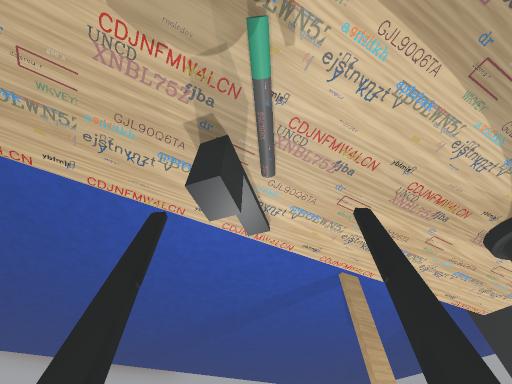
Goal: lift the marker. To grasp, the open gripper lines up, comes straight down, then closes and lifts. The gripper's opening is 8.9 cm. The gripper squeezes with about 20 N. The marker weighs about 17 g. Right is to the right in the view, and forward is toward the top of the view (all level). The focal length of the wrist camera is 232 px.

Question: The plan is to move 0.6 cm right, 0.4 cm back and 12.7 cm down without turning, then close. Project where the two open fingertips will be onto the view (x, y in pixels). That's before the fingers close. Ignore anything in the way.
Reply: (214, 116) and (313, 113)

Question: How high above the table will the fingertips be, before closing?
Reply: 1.3 cm

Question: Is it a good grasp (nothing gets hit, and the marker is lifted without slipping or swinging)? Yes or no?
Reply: No

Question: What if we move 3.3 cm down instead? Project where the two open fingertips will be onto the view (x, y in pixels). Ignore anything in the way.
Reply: (183, 174) and (335, 170)

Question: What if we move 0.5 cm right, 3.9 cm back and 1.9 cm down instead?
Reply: (198, 235) and (336, 232)
